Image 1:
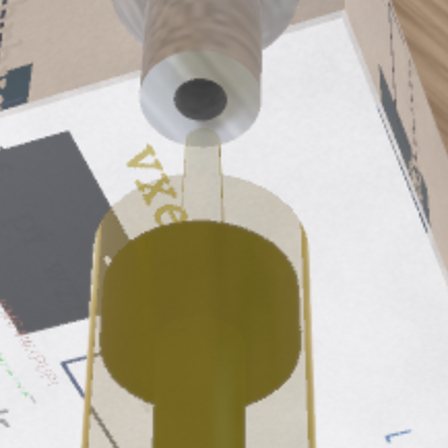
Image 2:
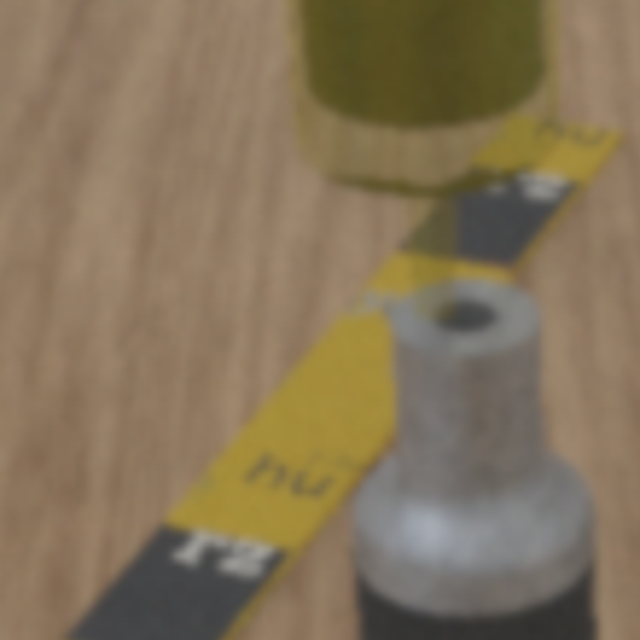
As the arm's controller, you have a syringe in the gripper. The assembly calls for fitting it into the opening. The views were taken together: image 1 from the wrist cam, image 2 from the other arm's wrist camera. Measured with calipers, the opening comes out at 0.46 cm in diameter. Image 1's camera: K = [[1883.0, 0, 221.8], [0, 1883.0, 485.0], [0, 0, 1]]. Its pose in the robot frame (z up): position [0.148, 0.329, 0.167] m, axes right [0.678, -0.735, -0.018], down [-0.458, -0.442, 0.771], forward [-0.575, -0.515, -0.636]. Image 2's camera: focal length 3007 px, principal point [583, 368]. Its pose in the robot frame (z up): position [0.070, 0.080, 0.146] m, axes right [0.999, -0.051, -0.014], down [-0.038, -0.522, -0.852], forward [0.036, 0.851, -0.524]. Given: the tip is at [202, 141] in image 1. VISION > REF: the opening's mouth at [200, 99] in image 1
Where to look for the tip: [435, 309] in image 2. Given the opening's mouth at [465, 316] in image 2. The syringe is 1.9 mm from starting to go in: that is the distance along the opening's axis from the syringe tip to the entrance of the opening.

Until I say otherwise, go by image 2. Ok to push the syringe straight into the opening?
No. Shift the syringe 2.0 mm right and 2.2 mm away from the camera. Then push it straight in.
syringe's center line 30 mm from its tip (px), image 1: [199, 401]
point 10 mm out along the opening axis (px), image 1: [197, 177]
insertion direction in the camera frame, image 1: [0.02, -0.77, 0.64]
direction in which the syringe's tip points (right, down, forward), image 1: [0.00, -0.78, 0.63]
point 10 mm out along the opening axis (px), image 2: [460, 190]
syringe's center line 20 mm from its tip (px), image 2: [424, 50]
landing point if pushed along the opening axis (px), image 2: [436, 333]
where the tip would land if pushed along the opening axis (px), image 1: [203, 127]
